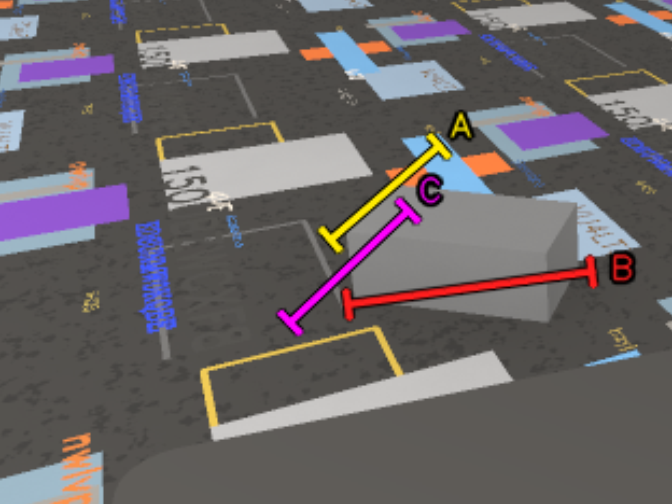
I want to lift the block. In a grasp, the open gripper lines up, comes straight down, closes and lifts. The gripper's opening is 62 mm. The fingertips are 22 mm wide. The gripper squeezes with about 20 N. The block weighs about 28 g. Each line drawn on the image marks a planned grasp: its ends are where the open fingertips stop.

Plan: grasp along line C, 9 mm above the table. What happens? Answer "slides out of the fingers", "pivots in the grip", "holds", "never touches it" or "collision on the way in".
holds
